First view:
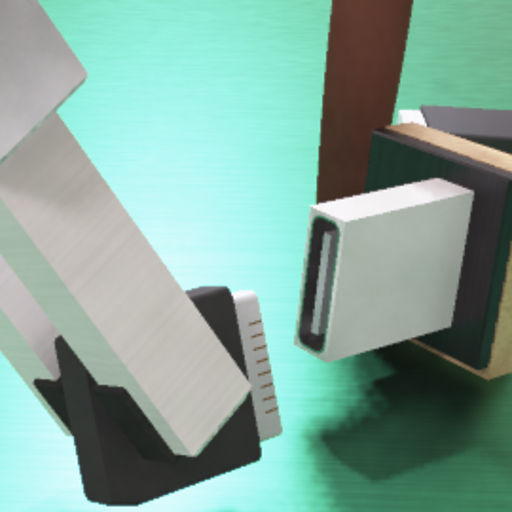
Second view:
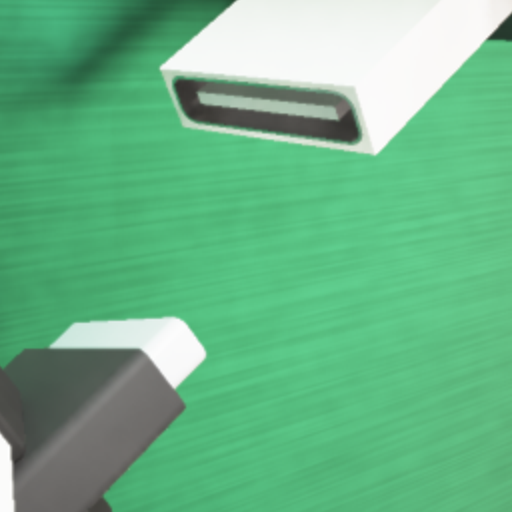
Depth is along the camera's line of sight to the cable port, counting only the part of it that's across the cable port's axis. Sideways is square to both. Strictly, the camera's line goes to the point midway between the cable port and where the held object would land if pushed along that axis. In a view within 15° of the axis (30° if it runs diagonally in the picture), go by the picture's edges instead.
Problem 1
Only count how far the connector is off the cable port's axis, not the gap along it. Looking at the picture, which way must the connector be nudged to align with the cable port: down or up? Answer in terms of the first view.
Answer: Up
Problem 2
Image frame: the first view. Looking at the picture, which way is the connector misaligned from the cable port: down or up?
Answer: Down
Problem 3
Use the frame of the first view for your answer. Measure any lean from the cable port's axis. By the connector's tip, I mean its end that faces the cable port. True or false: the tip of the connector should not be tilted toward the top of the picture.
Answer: True
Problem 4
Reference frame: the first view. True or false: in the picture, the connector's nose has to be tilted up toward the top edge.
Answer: False
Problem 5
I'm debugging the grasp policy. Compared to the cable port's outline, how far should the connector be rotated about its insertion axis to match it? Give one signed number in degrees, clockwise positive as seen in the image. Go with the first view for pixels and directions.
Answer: 22°
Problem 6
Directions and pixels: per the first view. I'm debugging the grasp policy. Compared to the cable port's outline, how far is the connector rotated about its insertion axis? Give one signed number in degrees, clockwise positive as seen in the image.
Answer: -22°
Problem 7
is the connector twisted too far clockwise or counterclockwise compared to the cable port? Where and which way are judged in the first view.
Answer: counterclockwise
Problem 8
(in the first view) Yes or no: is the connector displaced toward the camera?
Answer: Yes
